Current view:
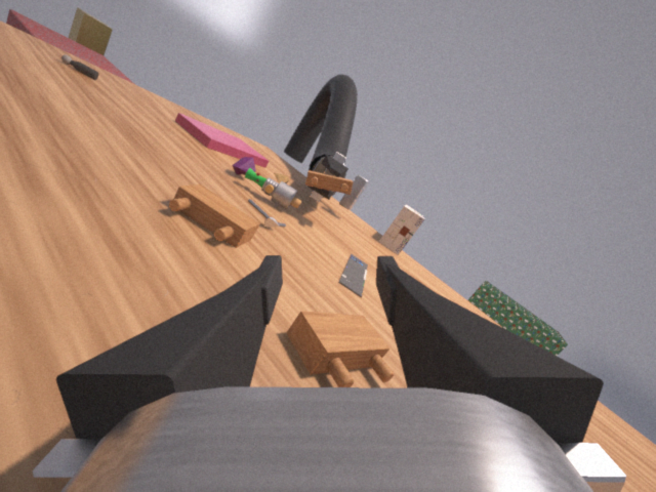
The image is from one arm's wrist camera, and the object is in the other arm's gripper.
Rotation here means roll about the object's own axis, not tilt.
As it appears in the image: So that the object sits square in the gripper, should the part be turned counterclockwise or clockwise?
Clockwise
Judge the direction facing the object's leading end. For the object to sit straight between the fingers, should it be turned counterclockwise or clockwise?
Clockwise
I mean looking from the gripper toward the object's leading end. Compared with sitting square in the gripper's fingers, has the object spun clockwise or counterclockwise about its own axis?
Clockwise
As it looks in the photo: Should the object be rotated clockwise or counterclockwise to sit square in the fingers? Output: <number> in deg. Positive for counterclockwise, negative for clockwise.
-19.5
